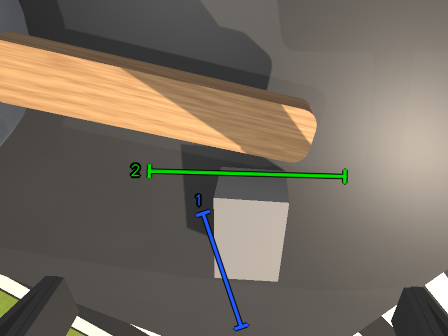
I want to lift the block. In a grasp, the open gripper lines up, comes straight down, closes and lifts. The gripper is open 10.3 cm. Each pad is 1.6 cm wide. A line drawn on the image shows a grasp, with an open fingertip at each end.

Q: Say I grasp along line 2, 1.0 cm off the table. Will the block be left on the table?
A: No.
